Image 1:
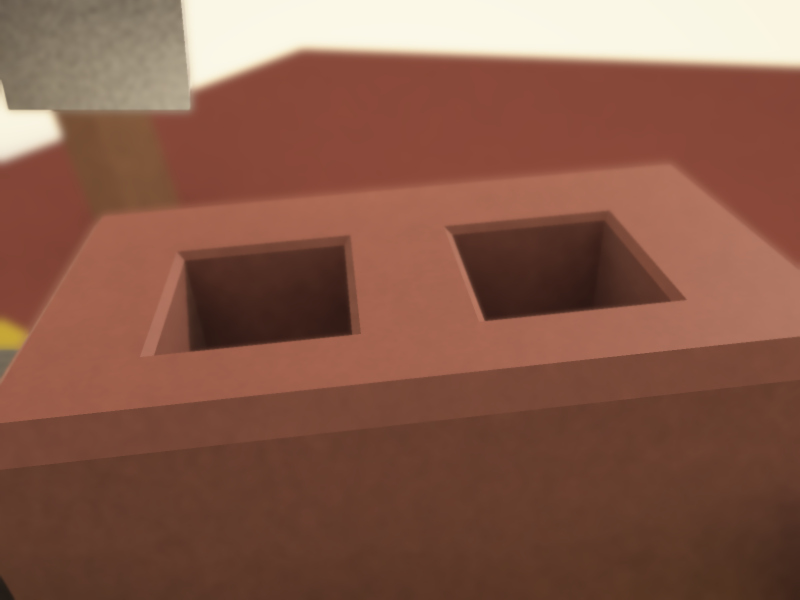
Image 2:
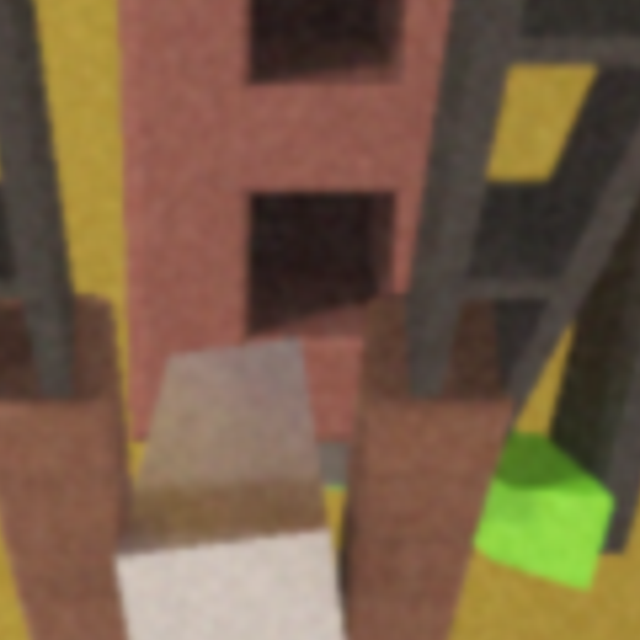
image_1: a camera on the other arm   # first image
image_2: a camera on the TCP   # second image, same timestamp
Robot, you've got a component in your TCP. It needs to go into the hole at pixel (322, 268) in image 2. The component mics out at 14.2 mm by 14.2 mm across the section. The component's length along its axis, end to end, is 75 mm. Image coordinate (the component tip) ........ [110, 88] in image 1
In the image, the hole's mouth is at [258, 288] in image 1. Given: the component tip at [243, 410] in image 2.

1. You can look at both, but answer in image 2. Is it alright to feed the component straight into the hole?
No. Tilt the component's tail end 7° farther from the camera, pivoting on its tip. Roll it 8° clockwise, as seen from its tail end. Move the component 10.1 mm right and 10.4 mm closer to the camera. Then push it straight in.
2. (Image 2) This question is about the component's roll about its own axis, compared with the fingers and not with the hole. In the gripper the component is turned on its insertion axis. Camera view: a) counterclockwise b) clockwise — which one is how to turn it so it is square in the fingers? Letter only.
b
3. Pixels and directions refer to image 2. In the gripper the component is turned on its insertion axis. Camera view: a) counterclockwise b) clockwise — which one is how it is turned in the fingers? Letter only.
a
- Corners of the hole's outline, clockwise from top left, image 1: [182, 254], [343, 239], [351, 329], [150, 350]
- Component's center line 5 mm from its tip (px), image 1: [102, 30]
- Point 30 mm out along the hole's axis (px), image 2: [335, 345]
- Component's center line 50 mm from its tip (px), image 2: [240, 540]
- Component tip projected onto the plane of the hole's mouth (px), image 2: [243, 362]
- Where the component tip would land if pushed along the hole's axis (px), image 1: [157, 253]
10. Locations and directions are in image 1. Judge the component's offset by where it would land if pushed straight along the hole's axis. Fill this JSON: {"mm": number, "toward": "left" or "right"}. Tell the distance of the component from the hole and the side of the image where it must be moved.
{"mm": 8.8, "toward": "right"}
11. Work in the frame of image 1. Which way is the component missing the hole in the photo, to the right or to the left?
It's missing it to the left.
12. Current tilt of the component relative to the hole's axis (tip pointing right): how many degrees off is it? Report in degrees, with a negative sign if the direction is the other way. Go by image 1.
-7
